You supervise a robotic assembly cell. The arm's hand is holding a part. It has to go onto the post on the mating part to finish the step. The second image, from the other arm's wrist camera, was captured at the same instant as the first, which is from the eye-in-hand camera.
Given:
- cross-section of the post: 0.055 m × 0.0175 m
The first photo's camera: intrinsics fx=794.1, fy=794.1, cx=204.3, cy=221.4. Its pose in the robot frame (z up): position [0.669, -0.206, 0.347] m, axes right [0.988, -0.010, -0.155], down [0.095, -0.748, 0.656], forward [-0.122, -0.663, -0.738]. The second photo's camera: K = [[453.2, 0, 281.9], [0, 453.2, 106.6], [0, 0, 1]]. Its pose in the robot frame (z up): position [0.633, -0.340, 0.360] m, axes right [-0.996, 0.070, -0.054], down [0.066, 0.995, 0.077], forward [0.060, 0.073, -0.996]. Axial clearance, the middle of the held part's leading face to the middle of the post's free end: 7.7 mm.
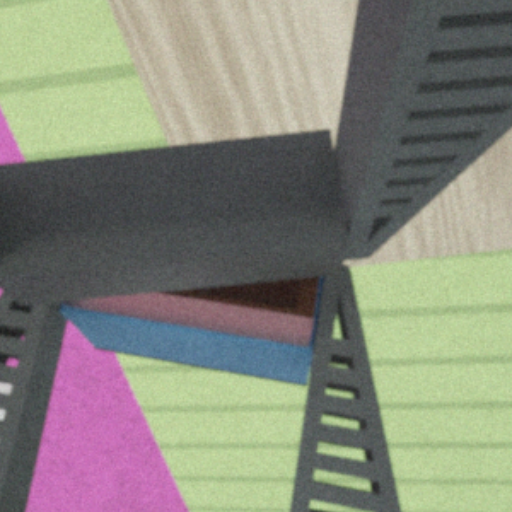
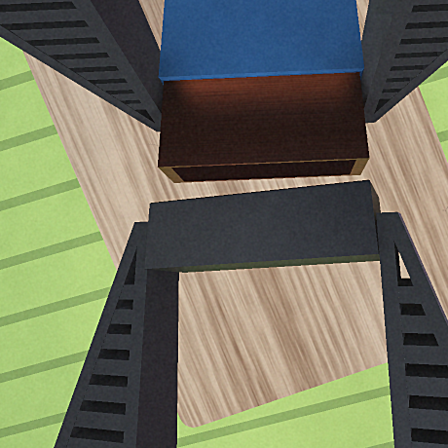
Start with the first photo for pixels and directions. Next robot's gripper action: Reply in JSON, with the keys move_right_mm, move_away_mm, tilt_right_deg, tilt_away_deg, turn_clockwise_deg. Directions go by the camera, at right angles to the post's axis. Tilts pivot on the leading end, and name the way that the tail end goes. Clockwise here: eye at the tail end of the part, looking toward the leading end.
{"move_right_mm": -0.2, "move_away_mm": -0.3, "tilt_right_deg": 0, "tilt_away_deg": 0, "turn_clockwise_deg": 15}
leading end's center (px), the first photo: (175, 237)
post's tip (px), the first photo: (179, 252)
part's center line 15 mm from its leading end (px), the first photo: (165, 206)
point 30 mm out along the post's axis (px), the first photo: (159, 191)
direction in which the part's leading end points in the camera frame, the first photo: [0.08, 0.36, 0.93]
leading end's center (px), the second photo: (266, 199)
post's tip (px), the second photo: (265, 171)
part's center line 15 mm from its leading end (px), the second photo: (267, 257)
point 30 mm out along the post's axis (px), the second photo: (268, 288)
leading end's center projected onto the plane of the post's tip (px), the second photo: (265, 171)
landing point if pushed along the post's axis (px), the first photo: (179, 250)
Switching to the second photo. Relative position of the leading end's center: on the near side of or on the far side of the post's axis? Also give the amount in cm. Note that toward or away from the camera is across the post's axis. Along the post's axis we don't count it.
far side, 0.04 cm
